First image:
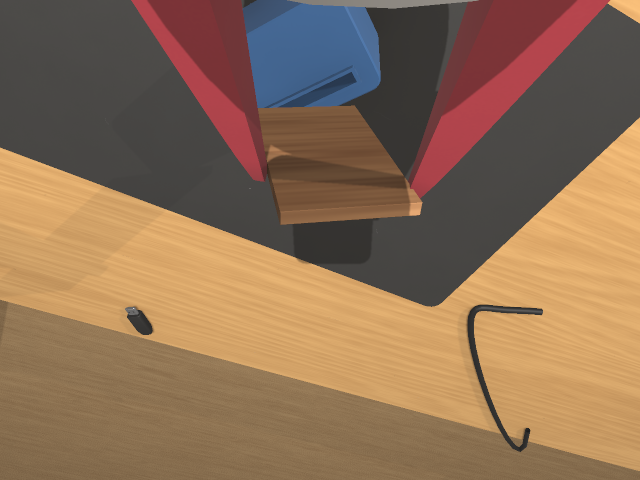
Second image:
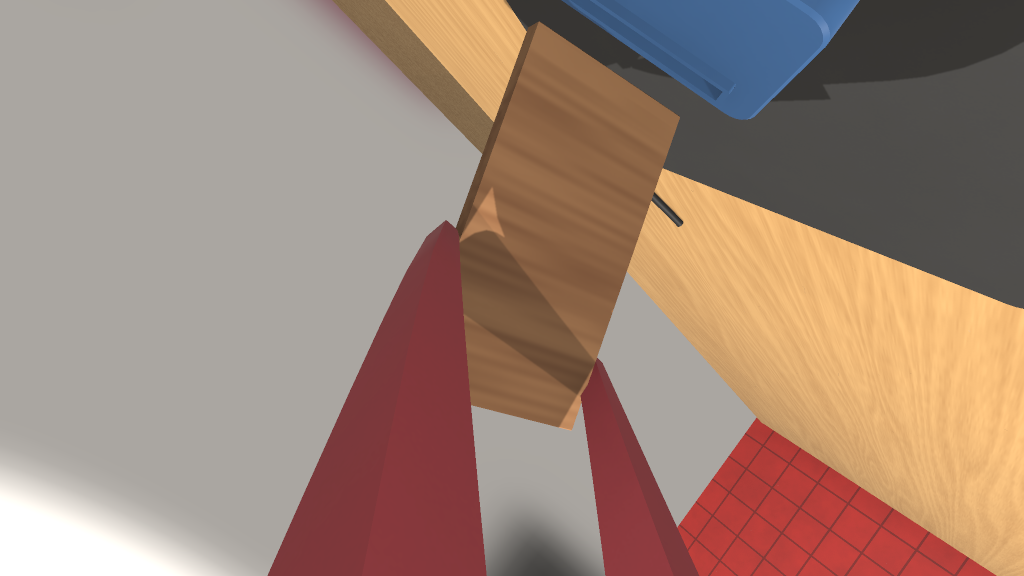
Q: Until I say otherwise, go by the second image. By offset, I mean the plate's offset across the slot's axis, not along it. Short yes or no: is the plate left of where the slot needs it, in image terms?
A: Yes
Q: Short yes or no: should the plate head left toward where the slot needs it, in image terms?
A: No
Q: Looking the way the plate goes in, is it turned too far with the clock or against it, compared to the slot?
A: With it
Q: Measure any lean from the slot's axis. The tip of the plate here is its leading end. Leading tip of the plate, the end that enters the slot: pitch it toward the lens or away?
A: Toward the lens
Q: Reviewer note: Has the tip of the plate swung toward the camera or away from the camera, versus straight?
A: The tip has swung 3° away from the camera.
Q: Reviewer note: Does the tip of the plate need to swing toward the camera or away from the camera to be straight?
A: The tip needs to swing 3° toward the camera.
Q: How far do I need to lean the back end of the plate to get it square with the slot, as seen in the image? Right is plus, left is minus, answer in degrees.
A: -17°
